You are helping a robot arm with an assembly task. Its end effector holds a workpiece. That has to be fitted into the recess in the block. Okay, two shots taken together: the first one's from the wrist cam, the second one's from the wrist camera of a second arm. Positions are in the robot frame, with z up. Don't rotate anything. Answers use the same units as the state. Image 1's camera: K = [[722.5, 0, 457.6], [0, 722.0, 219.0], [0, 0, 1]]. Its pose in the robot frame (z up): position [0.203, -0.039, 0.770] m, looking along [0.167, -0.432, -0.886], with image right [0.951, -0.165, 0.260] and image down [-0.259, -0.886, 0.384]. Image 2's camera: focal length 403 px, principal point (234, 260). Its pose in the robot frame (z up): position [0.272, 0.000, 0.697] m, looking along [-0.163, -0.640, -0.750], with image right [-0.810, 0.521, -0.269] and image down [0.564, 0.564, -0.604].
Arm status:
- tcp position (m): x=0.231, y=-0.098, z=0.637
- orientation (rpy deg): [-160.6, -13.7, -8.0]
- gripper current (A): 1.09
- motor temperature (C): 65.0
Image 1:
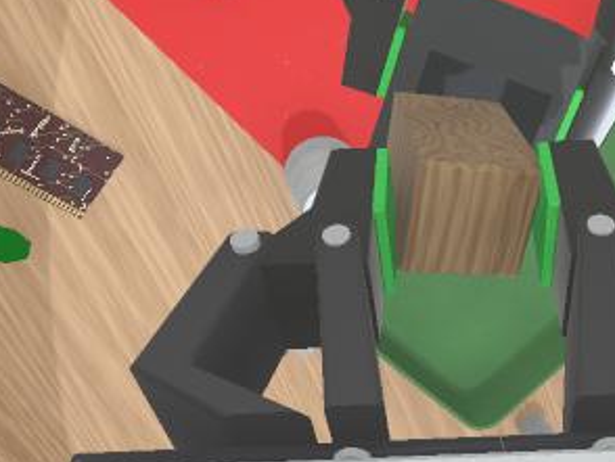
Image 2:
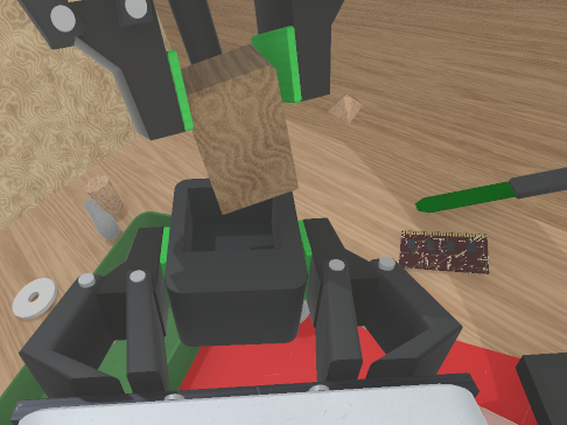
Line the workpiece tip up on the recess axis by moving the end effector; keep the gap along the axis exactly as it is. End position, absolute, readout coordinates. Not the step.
x=0.238, y=-0.099, z=0.639
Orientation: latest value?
[-160.6, -13.7, -8.0]
